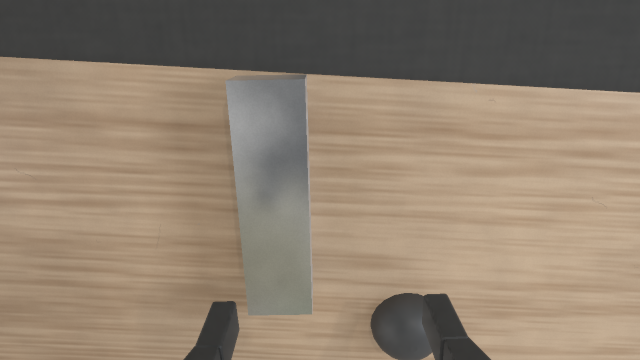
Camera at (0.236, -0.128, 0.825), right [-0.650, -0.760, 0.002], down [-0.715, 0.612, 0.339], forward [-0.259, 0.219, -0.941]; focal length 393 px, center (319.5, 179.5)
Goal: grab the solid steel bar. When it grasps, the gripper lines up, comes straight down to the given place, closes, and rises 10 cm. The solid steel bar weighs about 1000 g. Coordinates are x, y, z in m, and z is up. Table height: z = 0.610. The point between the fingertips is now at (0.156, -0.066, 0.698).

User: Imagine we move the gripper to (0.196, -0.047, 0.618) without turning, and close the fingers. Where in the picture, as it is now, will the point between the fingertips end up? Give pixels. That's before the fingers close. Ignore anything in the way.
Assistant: (255, 195)

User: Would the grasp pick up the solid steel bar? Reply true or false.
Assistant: true

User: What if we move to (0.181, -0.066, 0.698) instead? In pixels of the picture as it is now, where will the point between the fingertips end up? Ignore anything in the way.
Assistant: (288, 271)

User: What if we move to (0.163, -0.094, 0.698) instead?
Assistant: (375, 261)

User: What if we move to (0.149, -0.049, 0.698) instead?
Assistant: (310, 346)

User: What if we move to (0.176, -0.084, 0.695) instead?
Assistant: (331, 249)
